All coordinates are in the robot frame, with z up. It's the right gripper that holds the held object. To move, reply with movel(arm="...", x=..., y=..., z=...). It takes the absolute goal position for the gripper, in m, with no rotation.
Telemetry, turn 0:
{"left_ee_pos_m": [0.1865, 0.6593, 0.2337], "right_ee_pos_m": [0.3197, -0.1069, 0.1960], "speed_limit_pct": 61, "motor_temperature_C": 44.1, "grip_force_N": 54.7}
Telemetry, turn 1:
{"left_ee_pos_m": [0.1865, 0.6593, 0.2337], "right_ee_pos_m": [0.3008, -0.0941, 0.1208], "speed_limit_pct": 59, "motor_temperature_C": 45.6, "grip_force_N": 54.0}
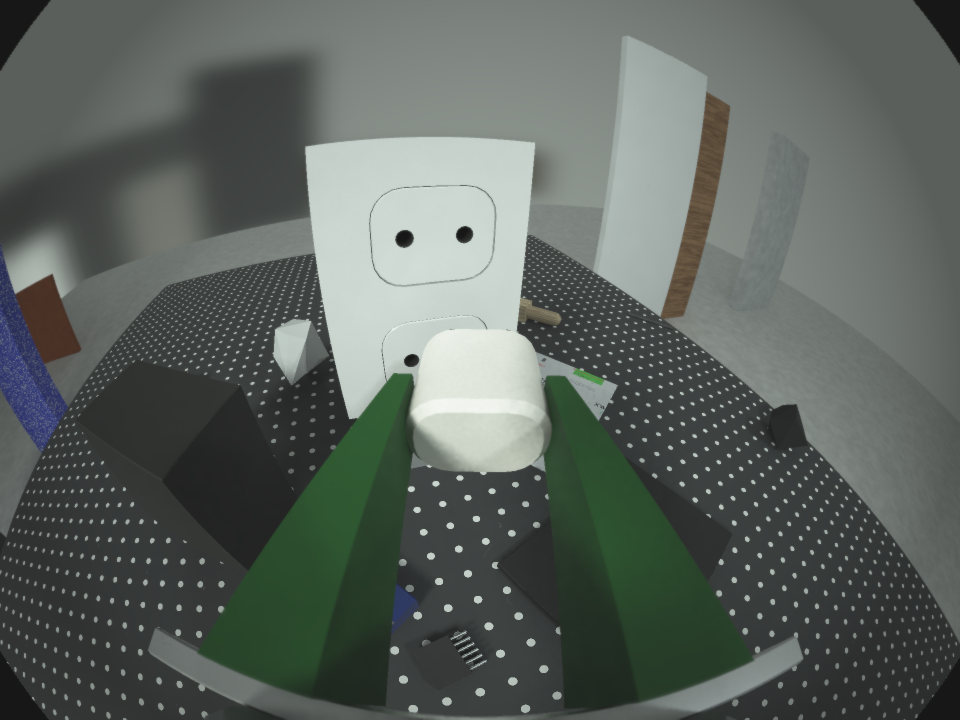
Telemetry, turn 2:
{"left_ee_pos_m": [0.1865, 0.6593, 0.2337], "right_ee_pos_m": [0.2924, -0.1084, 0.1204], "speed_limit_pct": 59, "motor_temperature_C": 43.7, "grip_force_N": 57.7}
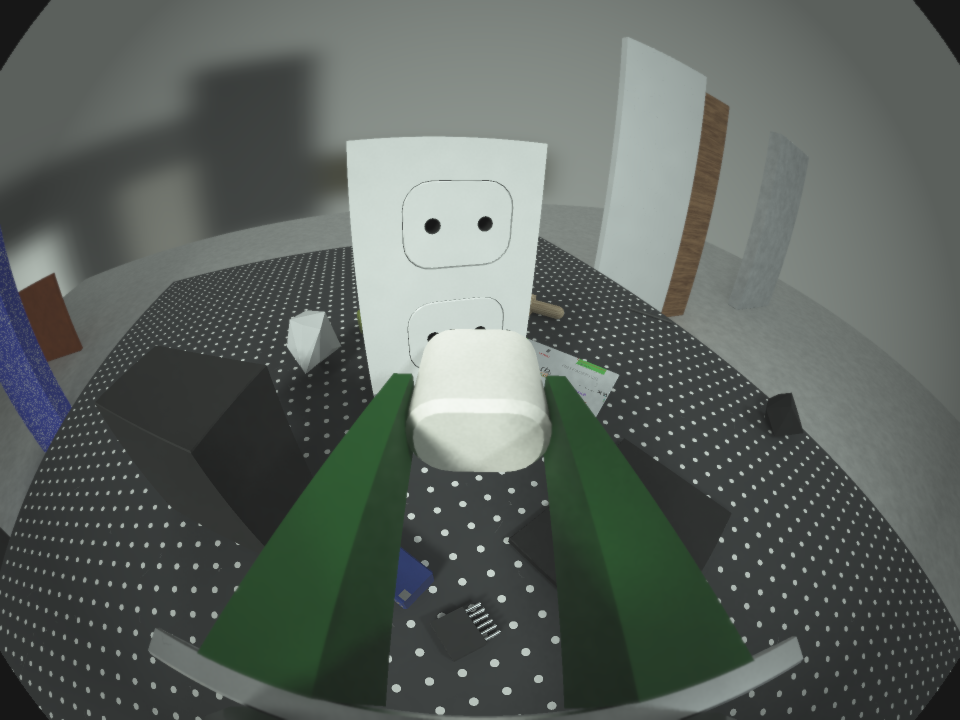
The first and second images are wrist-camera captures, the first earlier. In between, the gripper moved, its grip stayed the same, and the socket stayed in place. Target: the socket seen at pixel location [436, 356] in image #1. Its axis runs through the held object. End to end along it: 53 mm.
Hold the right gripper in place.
movel(arm="right", x=0.2924, y=-0.1084, z=0.1204)
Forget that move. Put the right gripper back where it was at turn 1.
movel(arm="right", x=0.3008, y=-0.0941, z=0.1208)
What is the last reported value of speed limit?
59%
